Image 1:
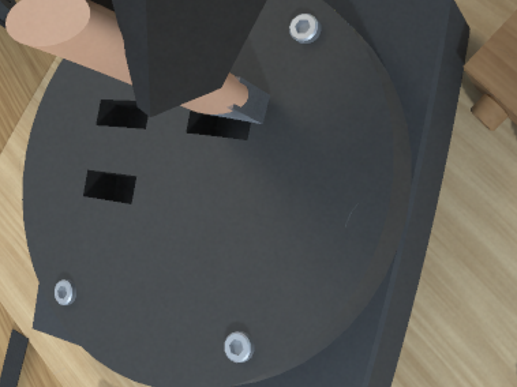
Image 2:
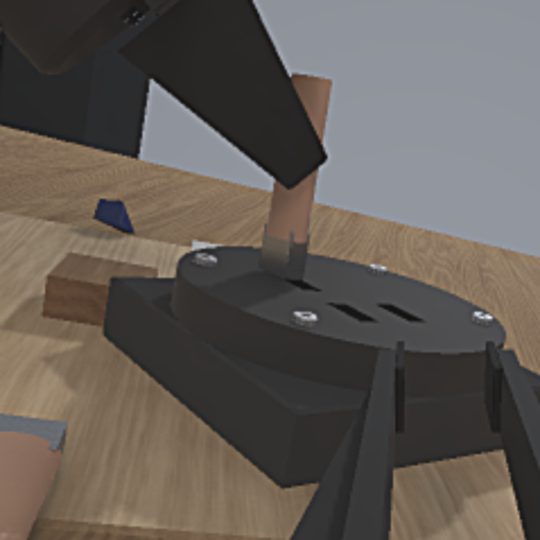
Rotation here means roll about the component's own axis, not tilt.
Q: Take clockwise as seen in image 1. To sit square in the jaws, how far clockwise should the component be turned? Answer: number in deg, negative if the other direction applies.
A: 25

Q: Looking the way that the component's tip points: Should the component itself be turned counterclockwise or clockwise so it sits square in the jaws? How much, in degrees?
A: Clockwise, 25 degrees

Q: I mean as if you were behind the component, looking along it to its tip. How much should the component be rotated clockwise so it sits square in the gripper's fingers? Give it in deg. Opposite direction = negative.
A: 25

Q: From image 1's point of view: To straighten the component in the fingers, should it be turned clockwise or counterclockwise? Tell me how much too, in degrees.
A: Clockwise, 25 degrees
